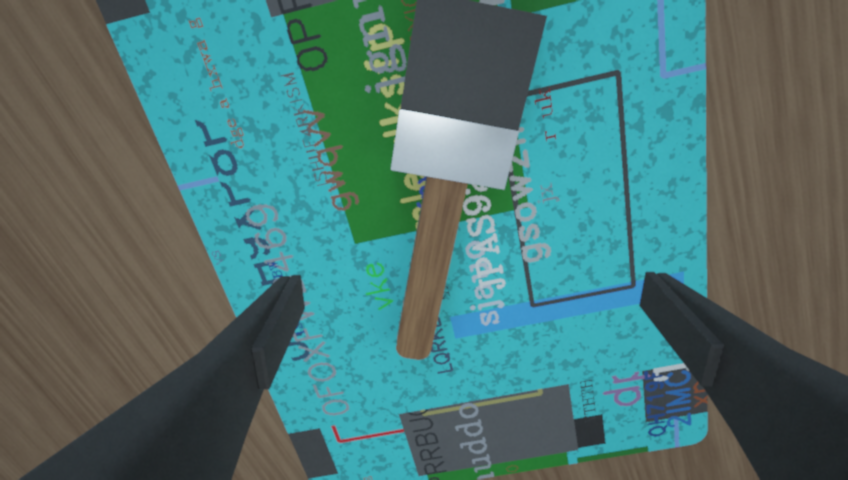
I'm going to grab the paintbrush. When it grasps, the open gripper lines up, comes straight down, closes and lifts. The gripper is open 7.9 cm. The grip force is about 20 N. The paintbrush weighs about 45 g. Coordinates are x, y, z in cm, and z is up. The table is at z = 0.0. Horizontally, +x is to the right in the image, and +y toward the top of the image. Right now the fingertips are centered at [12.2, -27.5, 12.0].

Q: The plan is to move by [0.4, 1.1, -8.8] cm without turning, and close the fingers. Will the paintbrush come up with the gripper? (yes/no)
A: no
